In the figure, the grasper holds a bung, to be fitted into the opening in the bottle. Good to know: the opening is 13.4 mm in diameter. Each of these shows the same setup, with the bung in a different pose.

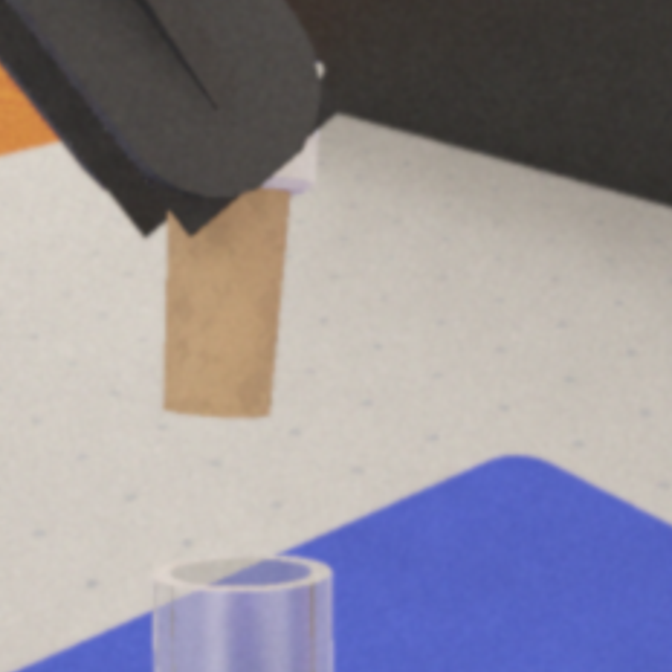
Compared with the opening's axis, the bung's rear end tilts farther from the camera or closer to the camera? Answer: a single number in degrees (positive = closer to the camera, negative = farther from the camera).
2.1
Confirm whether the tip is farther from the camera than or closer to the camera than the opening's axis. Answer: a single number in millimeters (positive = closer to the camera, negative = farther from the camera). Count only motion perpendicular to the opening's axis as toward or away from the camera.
-15.5
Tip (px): (216, 411)
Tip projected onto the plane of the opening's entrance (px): (219, 542)
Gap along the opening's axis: 13.9 mm

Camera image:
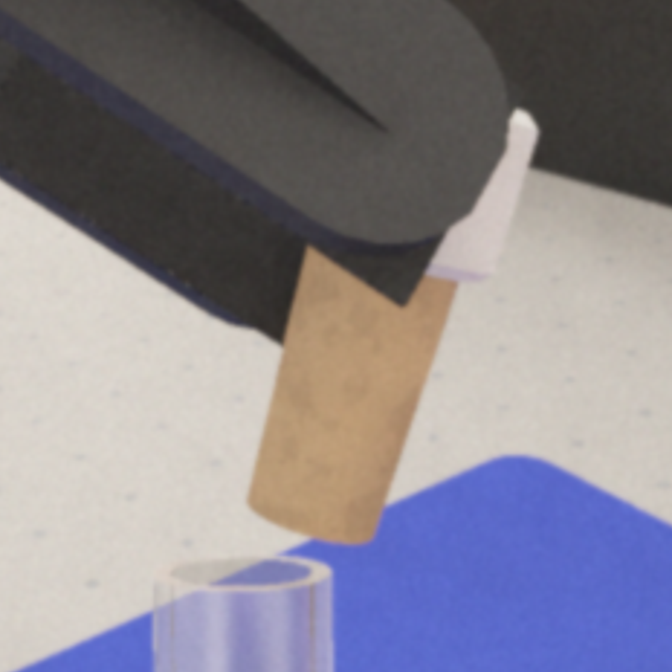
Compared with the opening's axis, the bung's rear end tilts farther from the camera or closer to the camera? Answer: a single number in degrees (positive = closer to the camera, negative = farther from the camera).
8.1
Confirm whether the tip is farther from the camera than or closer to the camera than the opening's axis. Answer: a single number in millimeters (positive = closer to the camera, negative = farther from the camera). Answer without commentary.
8.2
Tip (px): (309, 517)
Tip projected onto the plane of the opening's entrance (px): (311, 590)
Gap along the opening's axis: 6.4 mm

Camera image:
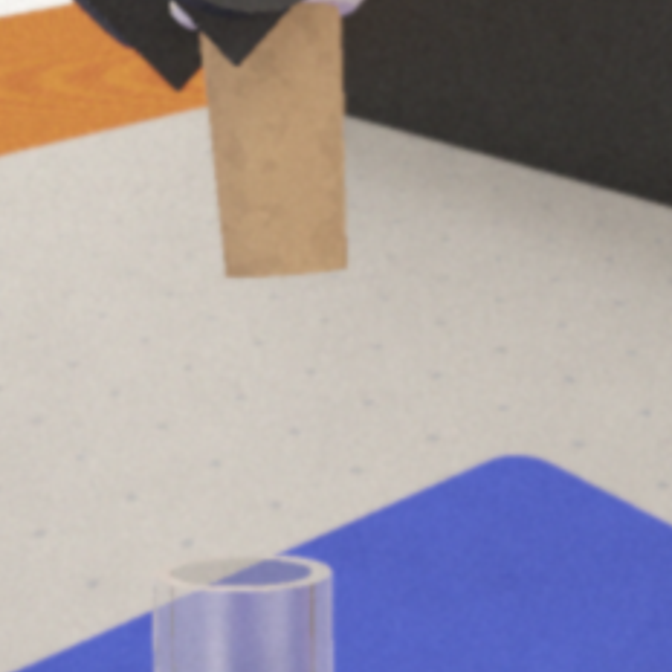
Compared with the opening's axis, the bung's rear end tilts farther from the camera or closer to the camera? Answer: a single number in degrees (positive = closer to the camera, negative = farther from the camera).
4.8
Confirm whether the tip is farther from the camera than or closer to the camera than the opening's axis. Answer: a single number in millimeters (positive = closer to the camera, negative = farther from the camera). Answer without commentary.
-1.9
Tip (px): (286, 272)
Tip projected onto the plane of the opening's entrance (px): (291, 567)
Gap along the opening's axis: 27.8 mm

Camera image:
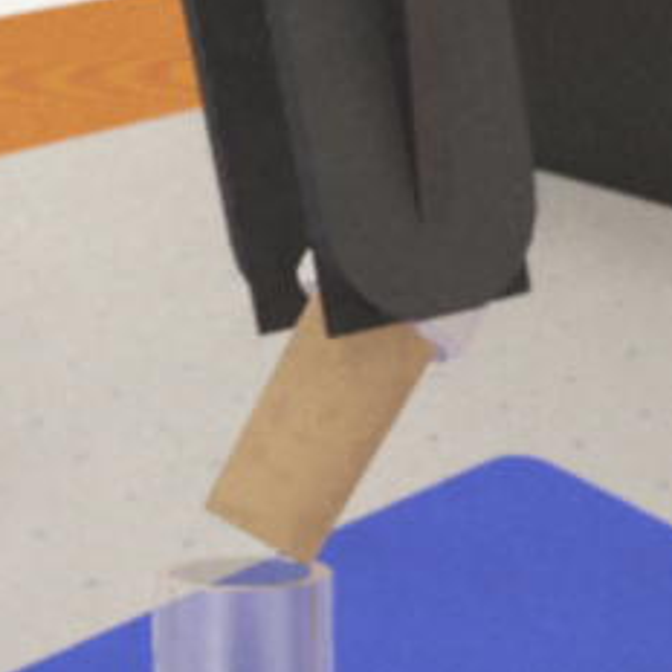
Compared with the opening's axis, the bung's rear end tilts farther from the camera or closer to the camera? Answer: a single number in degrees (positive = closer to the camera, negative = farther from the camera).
-10.7
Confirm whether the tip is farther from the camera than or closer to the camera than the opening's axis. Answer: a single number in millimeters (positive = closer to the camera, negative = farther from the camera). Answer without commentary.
0.7
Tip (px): (255, 537)
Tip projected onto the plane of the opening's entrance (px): (256, 572)
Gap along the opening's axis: 3.4 mm

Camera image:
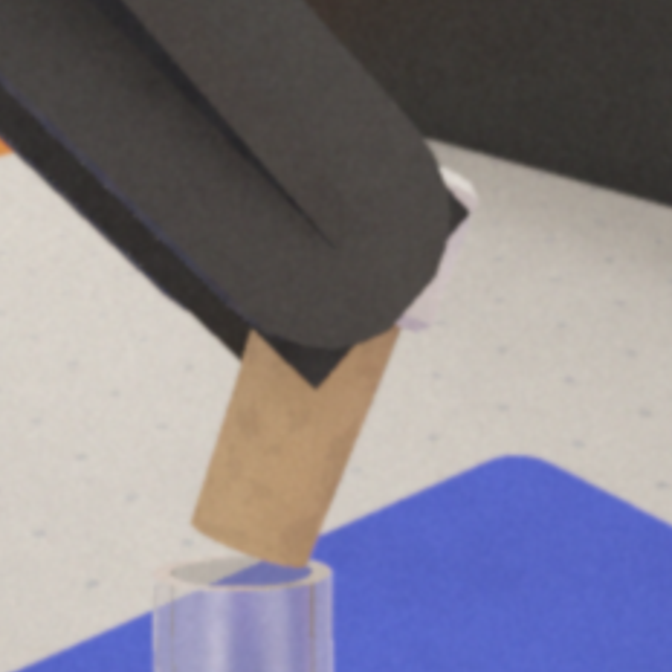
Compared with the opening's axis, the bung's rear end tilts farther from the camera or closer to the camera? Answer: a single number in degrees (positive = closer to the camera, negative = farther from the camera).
1.4
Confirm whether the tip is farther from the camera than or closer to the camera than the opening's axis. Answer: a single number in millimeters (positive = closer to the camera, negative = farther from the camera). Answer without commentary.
2.1
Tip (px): (248, 542)
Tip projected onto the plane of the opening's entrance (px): (249, 576)
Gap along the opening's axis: 3.1 mm
